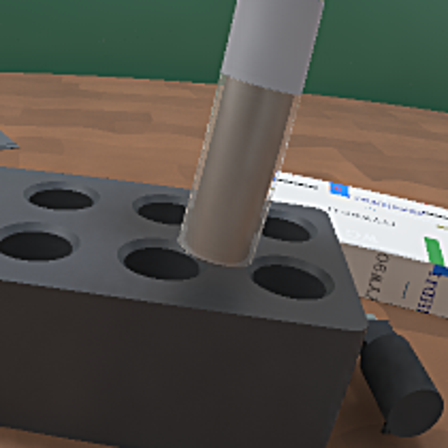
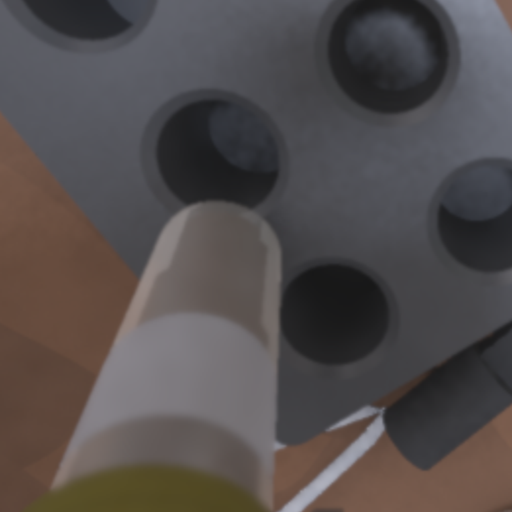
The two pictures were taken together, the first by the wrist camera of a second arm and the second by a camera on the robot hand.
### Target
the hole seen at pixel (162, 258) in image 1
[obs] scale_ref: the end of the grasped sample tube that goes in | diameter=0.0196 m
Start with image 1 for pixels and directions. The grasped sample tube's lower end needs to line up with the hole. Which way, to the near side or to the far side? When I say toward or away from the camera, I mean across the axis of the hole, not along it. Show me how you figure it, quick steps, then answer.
Image 1: tip at (214, 252), hole at (162, 258)
Image 2: tip at (220, 255), hole at (216, 161)
Let g be the gap along the axis, d the offset away from image 1's camera, and s the offset to the right in image 1
s ≈ 13.1 mm
In image 1 it looks 3.0 mm out along the axis: 0.9 g + 0.44 d - 0.02 s = 3.0
In image 2 it looks 10.2 mm out along the axis: 0.3 g - 0.94 d + 0.16 s = 10.2
Solving: g = 6.8 mm, d = -6.5 mm
So: far side
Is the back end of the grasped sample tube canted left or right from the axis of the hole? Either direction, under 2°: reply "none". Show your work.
Tip at (214, 252)
50 mm back along its center line: (267, 58)
If it were straight, that would be at (242, 55)
The difference has a component of 26.3 px right
At about 4.32 px/mm, that's 26.3 / 4.32 = 6.1 mm
Its back end leans asin(6.1 / 50) = 7° that way, so its tip points left
So: right
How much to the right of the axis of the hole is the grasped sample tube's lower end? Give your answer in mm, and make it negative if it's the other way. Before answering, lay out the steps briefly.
Tip at (214, 252), hole at (162, 258)
Gap along the axis ≈ 6.9 mm
Pushed straight in, it lands at (210, 276)
Its miss has a component of 49.9 px right
Scale that way ≈ 3.8 px/mm
Offset = 49.9 / 3.8 = 13.1 mm
So: 13.1
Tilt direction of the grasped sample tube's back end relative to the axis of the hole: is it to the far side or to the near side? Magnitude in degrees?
far side, 5°
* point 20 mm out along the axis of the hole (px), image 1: (171, 187)
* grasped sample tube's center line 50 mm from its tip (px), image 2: (185, 412)
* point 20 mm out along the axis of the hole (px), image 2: (185, 187)
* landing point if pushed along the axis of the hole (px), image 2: (229, 243)
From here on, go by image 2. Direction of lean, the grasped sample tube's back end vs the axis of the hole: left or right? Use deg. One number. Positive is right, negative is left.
7
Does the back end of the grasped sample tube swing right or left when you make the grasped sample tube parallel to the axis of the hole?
left
